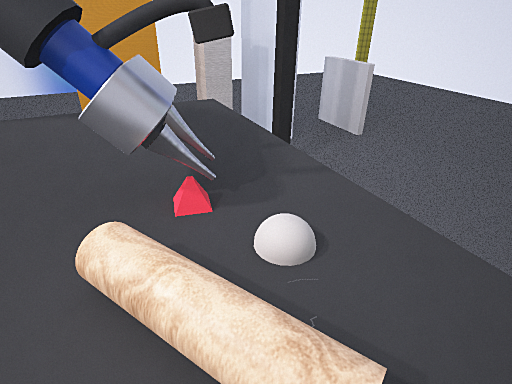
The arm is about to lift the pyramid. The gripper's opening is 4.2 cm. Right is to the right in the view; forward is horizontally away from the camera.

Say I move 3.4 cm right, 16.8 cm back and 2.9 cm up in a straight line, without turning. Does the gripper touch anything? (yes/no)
no
